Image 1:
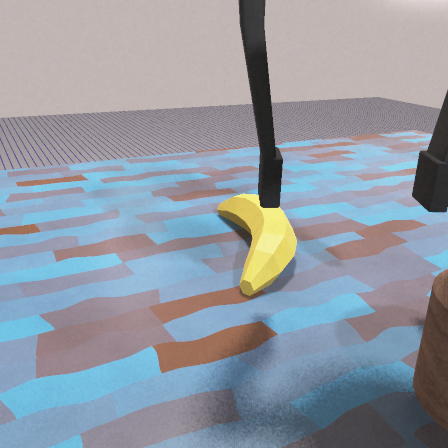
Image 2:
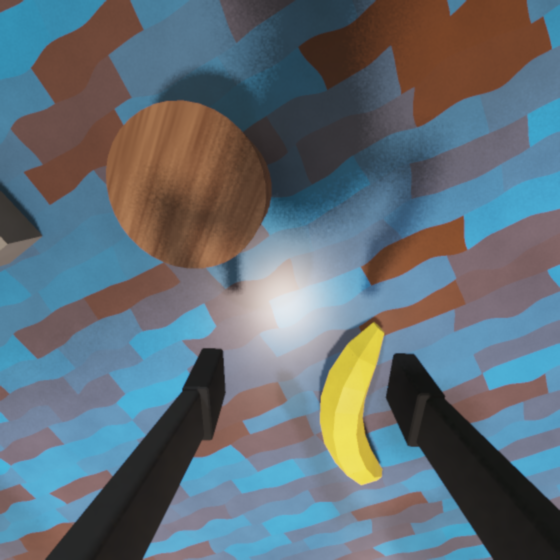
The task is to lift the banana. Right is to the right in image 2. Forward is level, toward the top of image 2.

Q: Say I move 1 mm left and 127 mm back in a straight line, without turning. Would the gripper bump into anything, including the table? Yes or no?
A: No
